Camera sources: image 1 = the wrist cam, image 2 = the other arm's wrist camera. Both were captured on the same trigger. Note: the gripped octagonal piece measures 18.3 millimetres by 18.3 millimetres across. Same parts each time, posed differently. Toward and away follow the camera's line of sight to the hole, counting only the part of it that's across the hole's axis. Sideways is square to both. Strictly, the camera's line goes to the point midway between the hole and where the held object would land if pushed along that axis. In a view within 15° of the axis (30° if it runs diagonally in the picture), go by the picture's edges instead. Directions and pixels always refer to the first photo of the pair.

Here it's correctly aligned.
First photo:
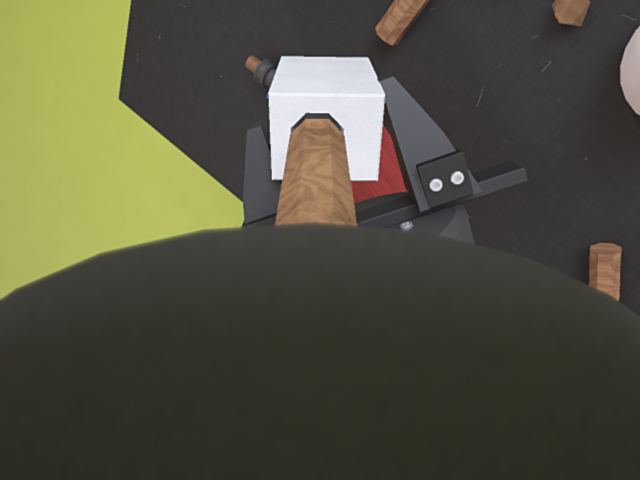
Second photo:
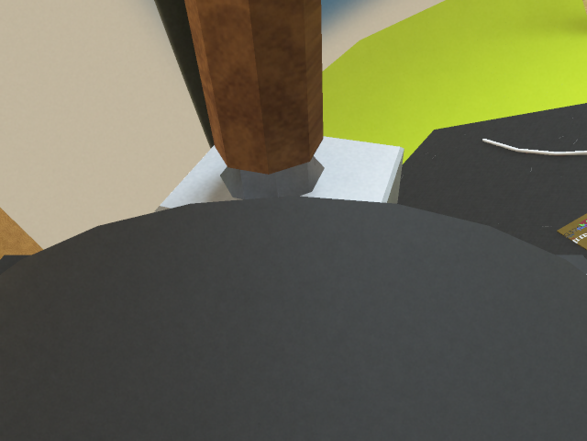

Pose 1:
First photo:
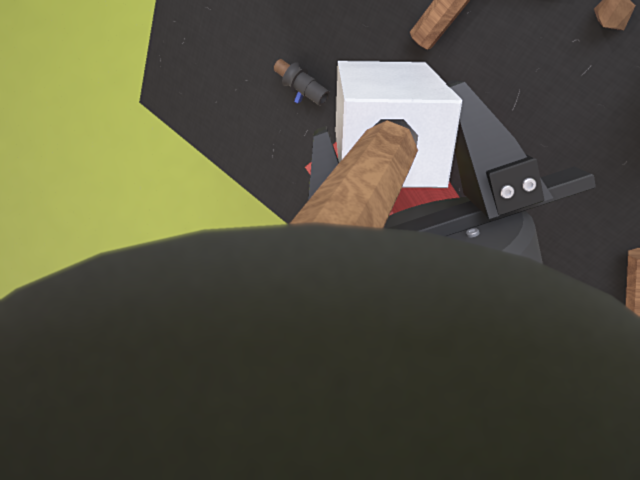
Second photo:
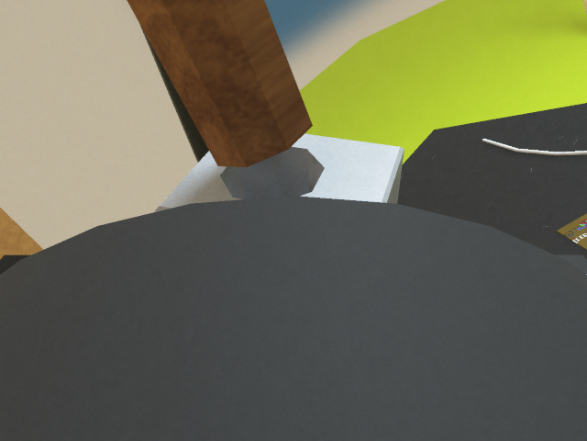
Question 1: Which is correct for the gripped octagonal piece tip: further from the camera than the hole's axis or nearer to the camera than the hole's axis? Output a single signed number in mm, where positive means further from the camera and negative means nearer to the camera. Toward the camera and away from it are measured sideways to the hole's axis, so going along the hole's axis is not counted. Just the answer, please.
-1.4

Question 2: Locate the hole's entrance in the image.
x=390, y=145

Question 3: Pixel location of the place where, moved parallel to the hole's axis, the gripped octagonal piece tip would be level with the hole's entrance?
x=385, y=143

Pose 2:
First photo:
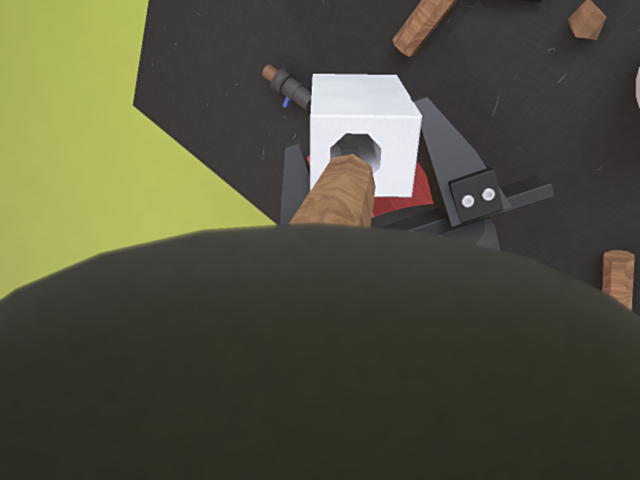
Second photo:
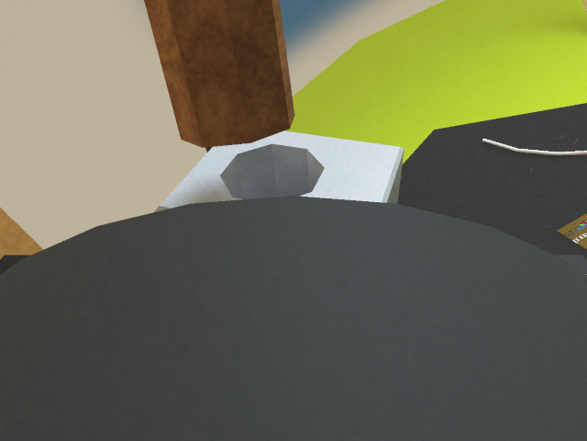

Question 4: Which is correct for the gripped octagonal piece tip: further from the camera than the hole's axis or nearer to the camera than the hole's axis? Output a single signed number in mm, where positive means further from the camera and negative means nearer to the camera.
3.6

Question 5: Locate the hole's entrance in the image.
x=355, y=158

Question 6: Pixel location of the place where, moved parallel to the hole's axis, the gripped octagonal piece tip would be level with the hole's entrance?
x=346, y=168

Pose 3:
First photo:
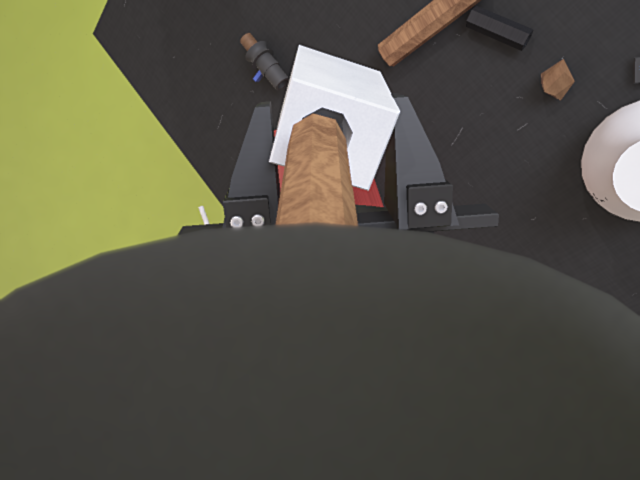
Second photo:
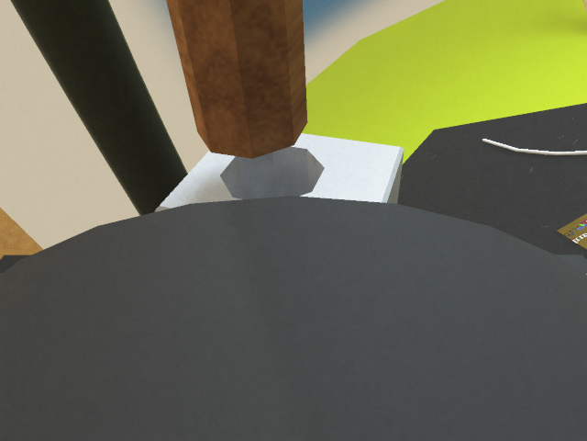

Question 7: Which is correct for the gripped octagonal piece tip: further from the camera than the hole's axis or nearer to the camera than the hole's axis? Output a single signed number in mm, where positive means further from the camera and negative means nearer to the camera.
-0.8

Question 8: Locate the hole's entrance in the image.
x=324, y=135

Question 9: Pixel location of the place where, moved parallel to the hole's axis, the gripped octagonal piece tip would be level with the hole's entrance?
x=316, y=133
